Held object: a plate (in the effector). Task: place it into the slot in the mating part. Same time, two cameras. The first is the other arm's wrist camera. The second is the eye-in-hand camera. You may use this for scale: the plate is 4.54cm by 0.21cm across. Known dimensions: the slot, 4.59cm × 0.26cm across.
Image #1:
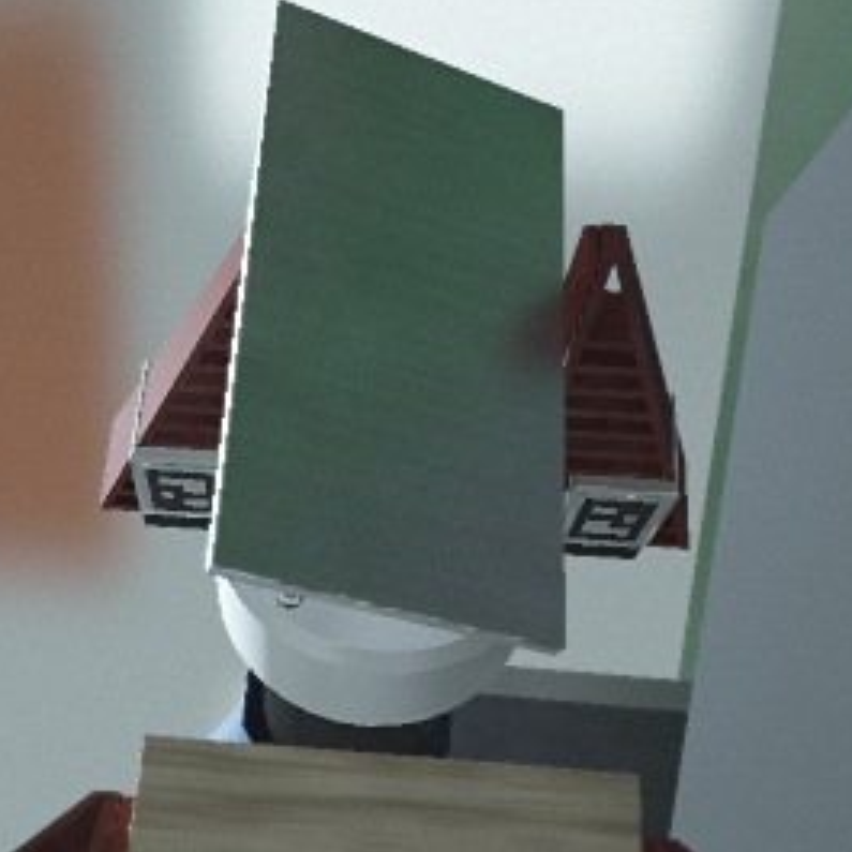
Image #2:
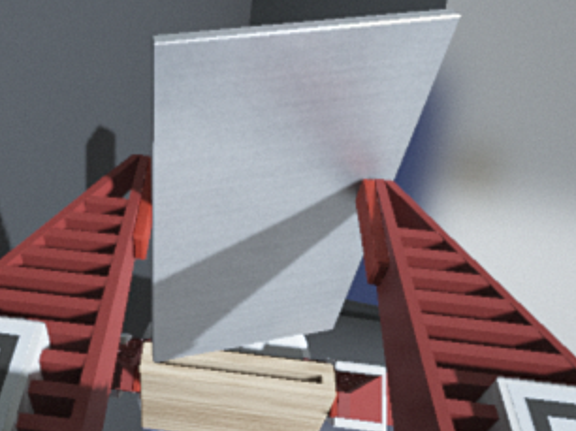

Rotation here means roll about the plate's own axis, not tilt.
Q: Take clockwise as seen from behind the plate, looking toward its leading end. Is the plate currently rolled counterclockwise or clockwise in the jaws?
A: Counterclockwise

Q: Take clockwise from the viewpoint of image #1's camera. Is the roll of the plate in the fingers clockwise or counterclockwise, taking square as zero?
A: Clockwise

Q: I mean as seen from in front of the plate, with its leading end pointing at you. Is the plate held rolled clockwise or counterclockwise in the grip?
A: Clockwise
